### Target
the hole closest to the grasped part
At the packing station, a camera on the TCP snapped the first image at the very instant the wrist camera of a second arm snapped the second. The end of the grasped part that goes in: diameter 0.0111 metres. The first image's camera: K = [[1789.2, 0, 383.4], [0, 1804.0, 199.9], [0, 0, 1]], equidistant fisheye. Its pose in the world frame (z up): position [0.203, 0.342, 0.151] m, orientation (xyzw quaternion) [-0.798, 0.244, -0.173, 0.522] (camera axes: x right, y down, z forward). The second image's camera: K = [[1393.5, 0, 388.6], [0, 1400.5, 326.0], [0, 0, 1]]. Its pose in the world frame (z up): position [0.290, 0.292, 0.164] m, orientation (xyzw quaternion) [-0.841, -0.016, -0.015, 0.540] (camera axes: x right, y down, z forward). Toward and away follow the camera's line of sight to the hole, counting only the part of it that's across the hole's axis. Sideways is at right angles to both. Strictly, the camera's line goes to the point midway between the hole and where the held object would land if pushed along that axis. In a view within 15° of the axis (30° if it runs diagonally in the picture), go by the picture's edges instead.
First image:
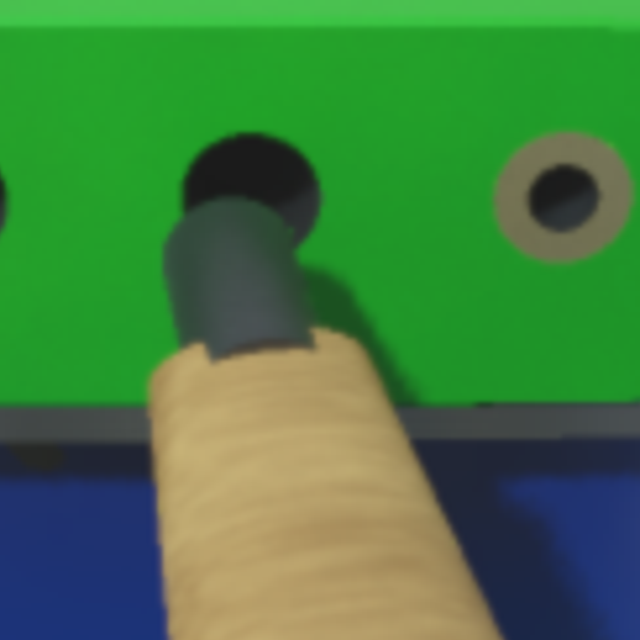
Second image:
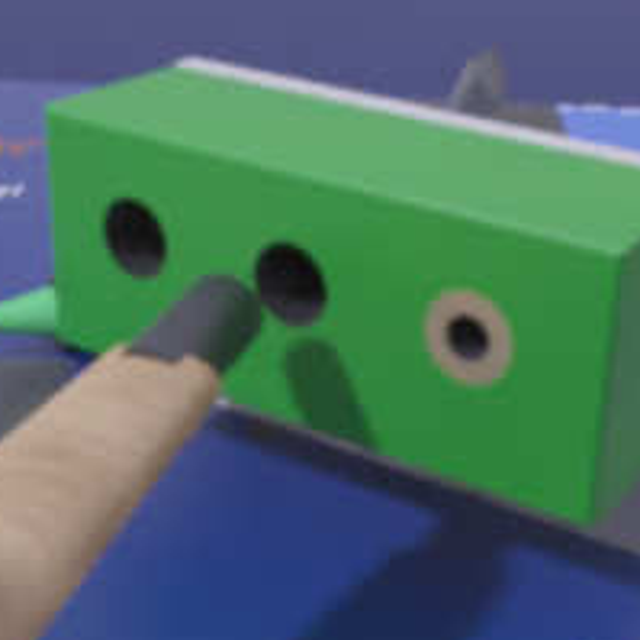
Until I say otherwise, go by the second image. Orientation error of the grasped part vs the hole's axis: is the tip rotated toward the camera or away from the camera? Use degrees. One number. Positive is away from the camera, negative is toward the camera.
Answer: 3
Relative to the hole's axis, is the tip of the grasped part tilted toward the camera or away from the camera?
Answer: away
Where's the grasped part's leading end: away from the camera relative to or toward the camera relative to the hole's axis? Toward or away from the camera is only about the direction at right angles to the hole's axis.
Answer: away
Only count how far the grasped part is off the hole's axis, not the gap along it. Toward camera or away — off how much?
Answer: 2 mm away from the camera.
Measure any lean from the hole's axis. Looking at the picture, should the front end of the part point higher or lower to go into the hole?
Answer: lower
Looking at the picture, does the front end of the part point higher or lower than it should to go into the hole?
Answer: higher
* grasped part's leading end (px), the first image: [226, 252]
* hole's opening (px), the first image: [250, 199]
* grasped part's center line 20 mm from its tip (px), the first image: [266, 400]
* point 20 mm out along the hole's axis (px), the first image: [248, 299]
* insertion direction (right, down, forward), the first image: [-0.06, -0.39, 0.92]
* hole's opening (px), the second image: [289, 285]
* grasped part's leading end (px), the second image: [228, 308]
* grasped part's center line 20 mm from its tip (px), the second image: [149, 389]
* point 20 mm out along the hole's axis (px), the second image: [196, 334]
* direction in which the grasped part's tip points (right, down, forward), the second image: [0.39, -0.50, 0.78]
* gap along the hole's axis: 11 mm
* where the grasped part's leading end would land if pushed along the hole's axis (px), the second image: [278, 281]
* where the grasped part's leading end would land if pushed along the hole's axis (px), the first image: [229, 198]
